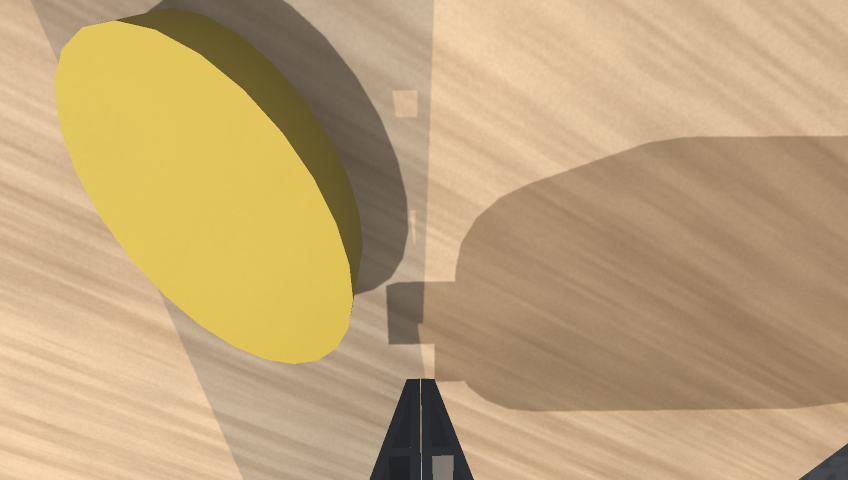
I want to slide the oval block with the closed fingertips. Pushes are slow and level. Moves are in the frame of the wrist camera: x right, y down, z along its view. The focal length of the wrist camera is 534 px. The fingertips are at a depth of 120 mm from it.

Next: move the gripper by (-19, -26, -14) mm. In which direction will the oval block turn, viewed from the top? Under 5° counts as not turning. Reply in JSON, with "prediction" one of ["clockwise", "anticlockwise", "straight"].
{"prediction": "straight"}
